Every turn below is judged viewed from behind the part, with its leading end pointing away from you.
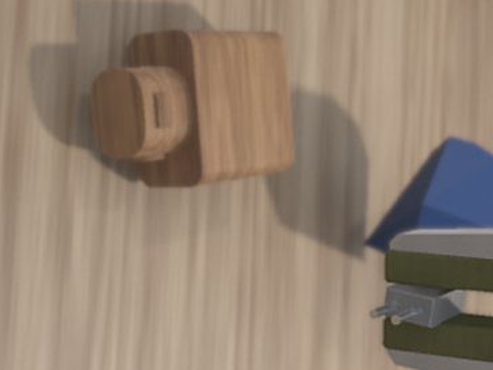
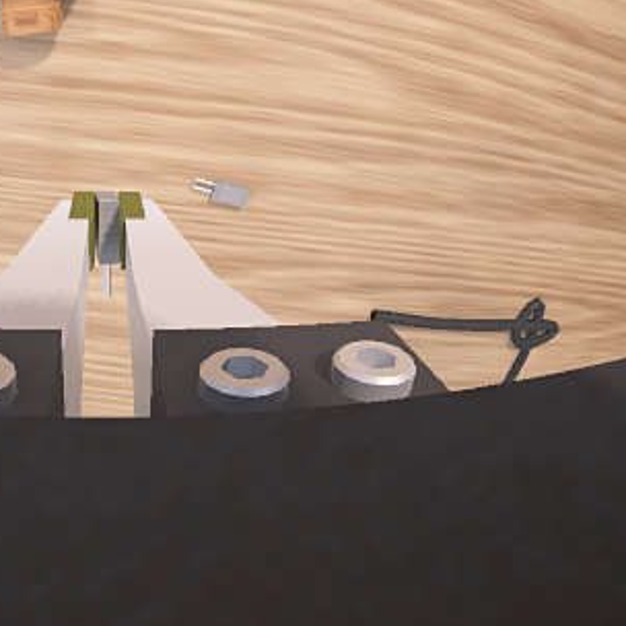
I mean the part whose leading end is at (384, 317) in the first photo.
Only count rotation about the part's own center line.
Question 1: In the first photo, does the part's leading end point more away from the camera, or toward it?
Toward
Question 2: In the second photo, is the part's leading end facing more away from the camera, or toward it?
Away
